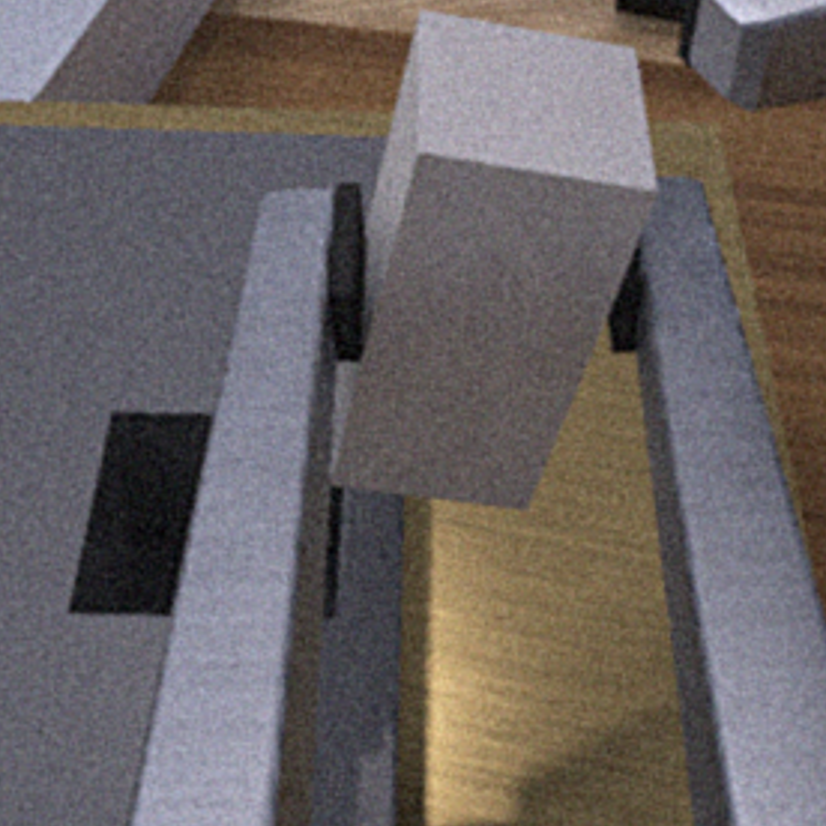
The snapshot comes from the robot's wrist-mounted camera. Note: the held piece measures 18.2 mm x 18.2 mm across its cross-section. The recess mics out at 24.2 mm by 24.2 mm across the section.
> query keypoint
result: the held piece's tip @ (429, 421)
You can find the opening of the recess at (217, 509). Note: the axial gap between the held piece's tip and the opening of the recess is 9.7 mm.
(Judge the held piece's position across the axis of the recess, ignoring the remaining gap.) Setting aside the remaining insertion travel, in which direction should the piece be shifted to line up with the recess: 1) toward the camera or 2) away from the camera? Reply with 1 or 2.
1
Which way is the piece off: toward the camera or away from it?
Away from the camera, 2 mm.
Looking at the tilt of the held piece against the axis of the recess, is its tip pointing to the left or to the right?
Left
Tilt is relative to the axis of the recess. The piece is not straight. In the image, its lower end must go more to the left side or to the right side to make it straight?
right
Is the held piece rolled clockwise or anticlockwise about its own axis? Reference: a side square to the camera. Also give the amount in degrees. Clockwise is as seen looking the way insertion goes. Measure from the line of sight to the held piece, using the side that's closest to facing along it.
Anticlockwise, 13°
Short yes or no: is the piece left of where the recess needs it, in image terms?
No
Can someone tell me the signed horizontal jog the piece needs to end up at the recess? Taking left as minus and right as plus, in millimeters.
-20 mm
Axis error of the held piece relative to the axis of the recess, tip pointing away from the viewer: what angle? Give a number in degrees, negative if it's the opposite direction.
1
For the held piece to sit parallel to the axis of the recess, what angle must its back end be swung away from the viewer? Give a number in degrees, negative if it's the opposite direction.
1
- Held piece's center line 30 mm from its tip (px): (505, 184)
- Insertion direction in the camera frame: [-0.04, 0.75, 0.66]
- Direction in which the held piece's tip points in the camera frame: [-0.22, 0.73, 0.65]
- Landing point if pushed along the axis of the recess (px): (426, 486)
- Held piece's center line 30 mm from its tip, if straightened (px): (441, 176)
